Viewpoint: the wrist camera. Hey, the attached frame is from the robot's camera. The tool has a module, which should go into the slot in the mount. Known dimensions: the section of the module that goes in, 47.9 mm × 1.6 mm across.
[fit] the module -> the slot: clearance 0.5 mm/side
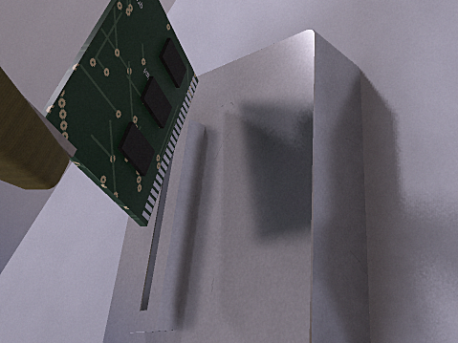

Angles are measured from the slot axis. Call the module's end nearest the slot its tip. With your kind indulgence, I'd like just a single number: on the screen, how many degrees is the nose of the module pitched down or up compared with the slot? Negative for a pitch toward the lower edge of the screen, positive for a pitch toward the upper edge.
-21.2°
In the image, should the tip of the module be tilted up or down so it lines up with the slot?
up
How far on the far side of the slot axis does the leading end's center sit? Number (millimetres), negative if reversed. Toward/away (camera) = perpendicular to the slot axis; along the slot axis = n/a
-6.3
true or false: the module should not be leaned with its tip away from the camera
true
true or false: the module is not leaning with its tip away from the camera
false
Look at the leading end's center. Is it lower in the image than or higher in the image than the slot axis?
higher
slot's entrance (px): [159, 217]
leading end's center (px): [173, 144]
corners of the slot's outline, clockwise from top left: [170, 139], [175, 137], [146, 309], [140, 310]
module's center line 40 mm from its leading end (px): [100, 37]
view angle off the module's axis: 41.4 deg
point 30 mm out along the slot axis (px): [44, 195]
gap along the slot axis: 8.2 mm
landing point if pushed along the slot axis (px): [197, 153]
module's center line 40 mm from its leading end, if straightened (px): [4, 87]
